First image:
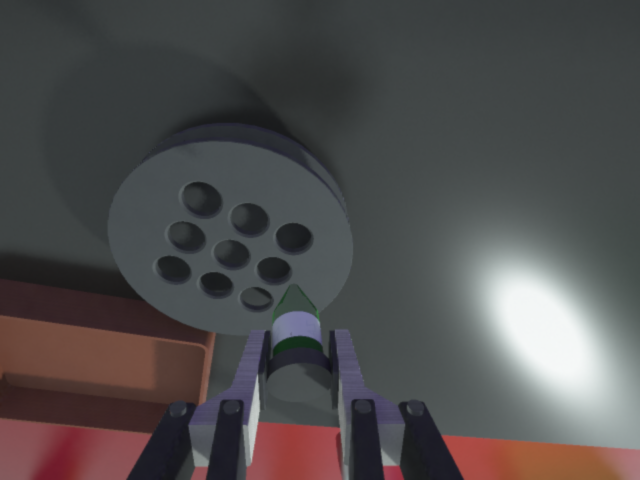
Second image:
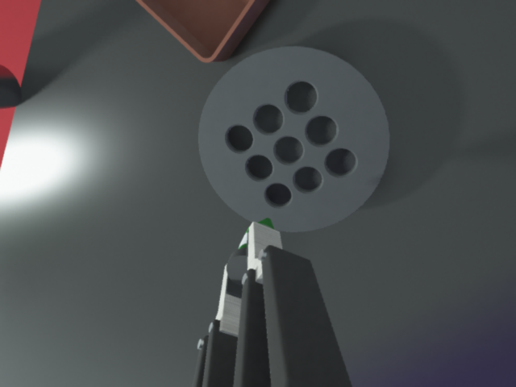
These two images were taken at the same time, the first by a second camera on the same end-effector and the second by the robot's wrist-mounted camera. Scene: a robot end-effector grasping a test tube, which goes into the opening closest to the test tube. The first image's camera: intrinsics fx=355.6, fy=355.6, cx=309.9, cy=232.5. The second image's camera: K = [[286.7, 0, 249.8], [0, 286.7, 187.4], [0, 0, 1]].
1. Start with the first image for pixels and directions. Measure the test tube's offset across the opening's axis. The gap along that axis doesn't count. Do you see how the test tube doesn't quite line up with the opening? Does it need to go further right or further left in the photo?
It needs to go further left.

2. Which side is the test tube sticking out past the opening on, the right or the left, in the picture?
right

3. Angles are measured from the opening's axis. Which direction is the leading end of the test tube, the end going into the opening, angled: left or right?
left
